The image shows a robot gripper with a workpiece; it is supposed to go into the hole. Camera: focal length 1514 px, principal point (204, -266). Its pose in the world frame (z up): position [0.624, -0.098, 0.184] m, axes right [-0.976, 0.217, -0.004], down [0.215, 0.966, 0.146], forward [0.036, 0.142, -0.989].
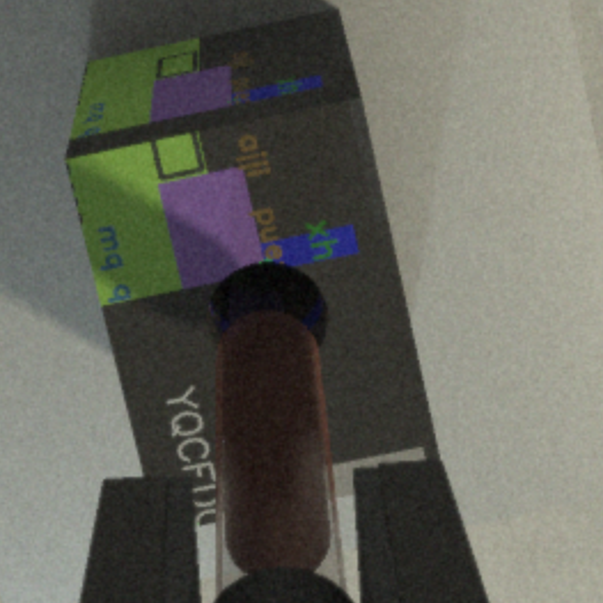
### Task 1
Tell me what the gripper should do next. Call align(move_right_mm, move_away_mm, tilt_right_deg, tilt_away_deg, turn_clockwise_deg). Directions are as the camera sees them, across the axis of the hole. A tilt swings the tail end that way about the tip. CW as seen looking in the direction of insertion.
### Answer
align(0.3, -0.3, 0, 0, 0)
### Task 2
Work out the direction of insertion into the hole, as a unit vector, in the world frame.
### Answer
[0.00, 0.00, -1.00]
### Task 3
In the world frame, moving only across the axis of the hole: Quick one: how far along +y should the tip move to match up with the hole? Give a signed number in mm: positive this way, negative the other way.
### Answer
-0.3
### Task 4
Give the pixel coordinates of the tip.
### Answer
(267, 353)
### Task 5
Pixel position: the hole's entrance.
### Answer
(267, 318)
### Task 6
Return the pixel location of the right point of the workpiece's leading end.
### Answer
(313, 350)
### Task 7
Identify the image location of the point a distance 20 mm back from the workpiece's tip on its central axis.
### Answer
(274, 479)
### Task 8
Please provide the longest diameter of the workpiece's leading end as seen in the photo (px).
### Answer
92
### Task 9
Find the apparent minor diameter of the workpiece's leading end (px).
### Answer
85
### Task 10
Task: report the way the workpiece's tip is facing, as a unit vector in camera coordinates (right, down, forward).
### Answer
[0.01, -0.14, 0.99]
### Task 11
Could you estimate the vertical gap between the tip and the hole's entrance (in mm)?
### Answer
6.1
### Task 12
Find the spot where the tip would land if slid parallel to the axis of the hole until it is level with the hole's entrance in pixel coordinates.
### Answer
(265, 321)
